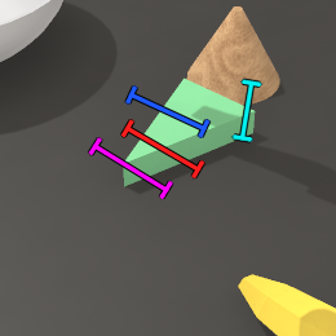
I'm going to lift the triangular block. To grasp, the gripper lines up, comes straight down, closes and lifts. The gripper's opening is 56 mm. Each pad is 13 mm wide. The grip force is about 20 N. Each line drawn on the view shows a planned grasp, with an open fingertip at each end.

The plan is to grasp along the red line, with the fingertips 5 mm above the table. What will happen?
It's held firmly, and lifts cleanly.
